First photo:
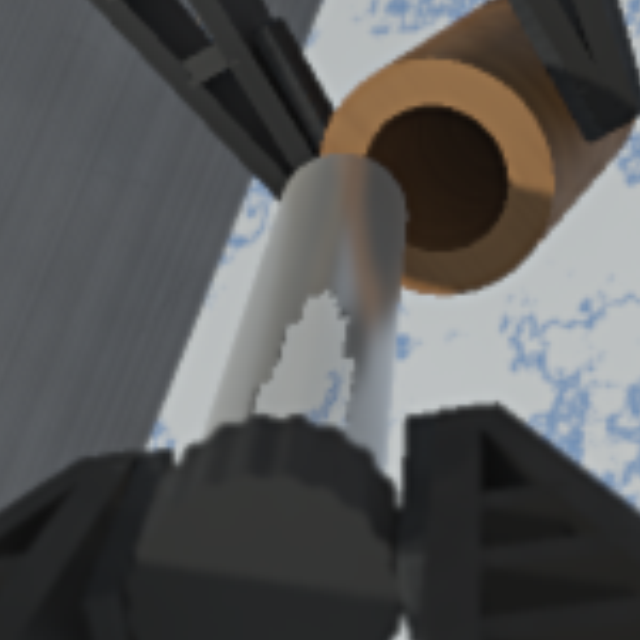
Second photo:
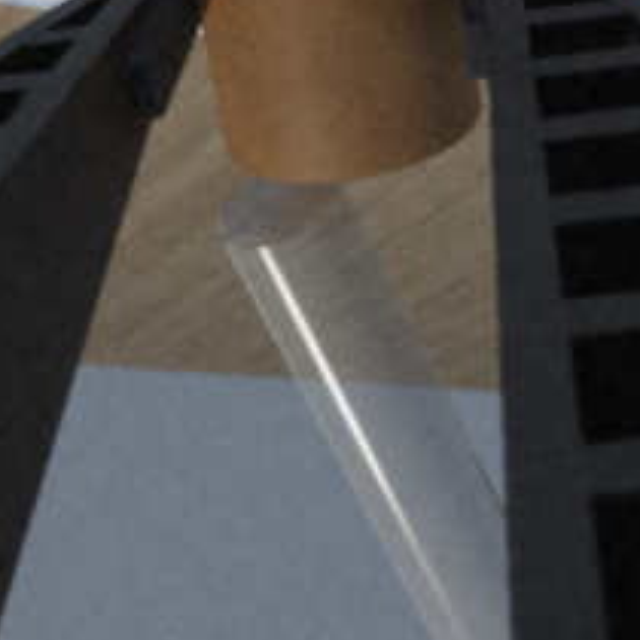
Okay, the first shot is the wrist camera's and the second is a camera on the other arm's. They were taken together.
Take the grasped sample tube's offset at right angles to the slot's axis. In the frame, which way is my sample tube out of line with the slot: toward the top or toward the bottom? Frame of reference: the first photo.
bottom
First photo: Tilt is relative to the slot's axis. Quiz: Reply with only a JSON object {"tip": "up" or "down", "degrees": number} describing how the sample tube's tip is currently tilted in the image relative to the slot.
{"tip": "down", "degrees": 2}
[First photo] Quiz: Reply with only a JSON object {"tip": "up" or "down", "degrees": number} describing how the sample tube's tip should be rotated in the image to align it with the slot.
{"tip": "up", "degrees": 2}
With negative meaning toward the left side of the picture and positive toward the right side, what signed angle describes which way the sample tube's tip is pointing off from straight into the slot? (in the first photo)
-15°
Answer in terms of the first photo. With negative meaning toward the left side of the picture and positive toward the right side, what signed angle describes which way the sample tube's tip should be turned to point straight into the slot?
+15°
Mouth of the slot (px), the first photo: (435, 179)
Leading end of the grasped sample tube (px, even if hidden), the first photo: (343, 213)
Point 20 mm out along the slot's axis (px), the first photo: (379, 227)
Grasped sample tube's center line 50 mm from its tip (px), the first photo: (316, 349)
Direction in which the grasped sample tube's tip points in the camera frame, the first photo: [-0.03, -0.27, 0.96]
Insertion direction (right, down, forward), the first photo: [0.22, -0.29, 0.93]
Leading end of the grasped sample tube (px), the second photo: (276, 196)
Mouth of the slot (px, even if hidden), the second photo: (353, 121)
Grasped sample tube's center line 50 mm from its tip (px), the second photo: (466, 568)
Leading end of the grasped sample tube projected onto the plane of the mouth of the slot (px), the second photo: (266, 140)
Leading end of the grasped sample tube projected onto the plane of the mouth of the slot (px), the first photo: (360, 199)
